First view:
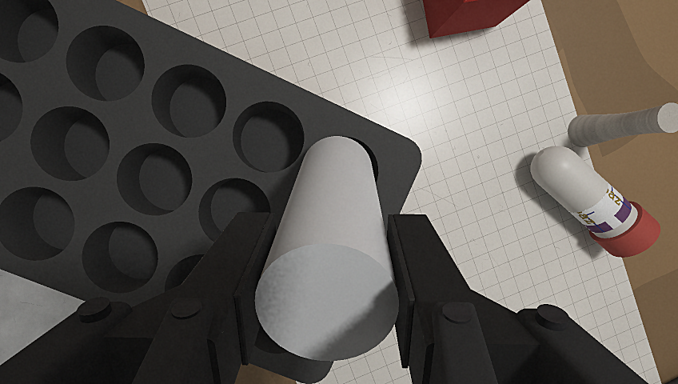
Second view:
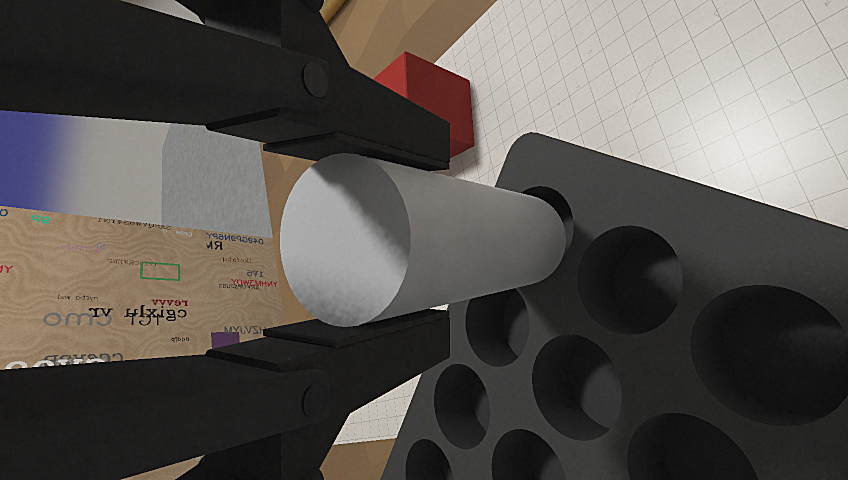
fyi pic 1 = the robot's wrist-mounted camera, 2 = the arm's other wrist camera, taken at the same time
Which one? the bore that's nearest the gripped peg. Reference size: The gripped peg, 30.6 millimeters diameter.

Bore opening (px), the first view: (344, 171)
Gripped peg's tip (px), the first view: (336, 170)
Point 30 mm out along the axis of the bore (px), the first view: (353, 170)
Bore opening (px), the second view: (534, 230)
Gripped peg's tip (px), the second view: (520, 239)
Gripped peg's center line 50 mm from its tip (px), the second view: (448, 239)
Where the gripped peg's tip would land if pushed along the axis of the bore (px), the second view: (532, 242)
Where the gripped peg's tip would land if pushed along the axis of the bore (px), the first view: (335, 170)
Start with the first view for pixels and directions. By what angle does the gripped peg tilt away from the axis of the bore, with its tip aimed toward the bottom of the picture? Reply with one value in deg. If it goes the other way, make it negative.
-19
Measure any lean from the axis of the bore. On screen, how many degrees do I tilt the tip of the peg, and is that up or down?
19°, down
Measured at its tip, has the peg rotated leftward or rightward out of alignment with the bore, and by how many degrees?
Rightward, 6°
